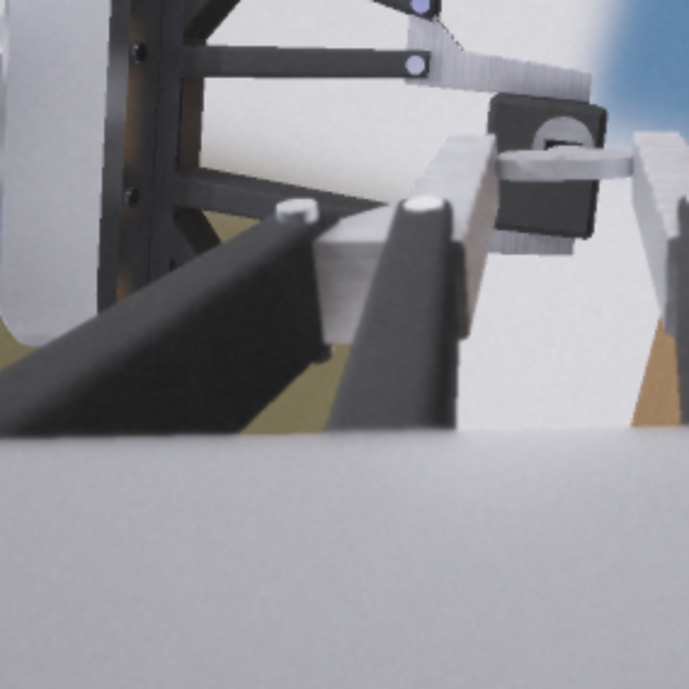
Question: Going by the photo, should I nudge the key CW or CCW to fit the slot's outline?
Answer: Nudge it 7.5° CW.

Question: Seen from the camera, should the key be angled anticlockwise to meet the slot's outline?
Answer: No

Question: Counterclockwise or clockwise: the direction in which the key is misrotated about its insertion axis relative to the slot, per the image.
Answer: counterclockwise
